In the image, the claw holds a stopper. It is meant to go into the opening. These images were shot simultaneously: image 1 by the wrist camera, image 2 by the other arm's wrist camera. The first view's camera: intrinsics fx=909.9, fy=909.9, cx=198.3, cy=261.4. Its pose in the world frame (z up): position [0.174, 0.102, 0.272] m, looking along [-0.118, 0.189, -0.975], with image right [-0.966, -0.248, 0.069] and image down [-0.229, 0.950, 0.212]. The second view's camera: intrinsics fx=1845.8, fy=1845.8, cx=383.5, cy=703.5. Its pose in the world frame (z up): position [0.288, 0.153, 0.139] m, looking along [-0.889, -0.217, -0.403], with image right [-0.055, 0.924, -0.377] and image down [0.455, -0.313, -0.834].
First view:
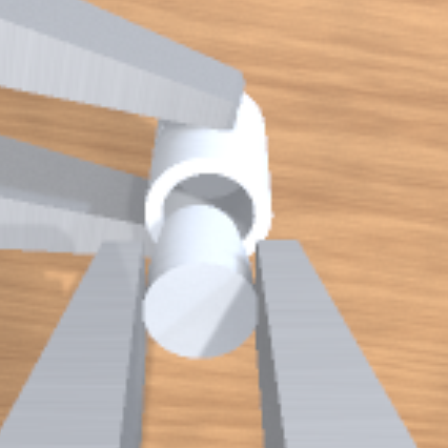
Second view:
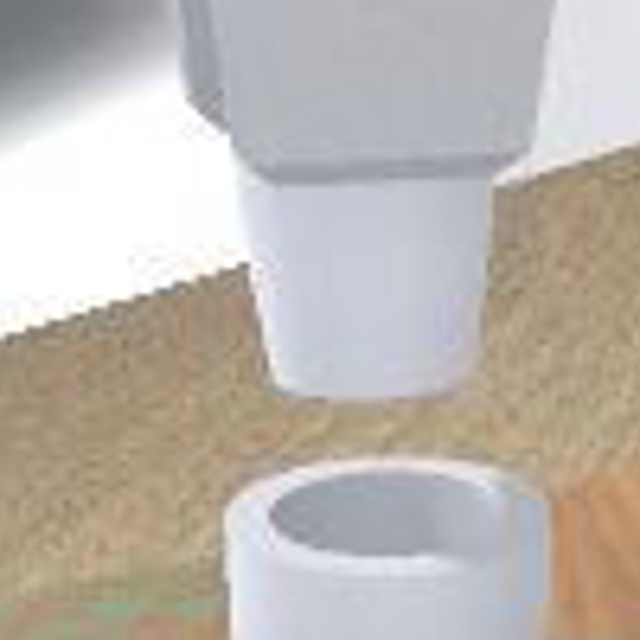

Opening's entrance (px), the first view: (208, 214)
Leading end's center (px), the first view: (198, 239)
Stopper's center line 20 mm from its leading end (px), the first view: (200, 299)
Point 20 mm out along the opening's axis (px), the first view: (206, 269)
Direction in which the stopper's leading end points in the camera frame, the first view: [-0.02, -0.53, 0.85]
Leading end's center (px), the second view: (373, 372)
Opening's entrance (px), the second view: (388, 511)
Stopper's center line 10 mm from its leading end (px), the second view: (367, 236)
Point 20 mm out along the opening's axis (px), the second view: (383, 255)
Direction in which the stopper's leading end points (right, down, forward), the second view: [0.04, 0.91, 0.42]
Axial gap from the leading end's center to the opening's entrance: 12 mm
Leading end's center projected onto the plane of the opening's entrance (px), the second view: (376, 520)
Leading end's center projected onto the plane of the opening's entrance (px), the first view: (200, 209)
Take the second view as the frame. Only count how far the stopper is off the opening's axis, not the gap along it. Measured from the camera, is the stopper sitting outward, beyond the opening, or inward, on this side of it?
Inward
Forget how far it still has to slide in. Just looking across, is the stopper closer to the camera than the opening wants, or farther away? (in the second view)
closer
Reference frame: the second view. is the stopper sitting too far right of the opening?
no
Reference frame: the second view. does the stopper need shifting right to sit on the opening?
yes
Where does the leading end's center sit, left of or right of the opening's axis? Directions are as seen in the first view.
Left
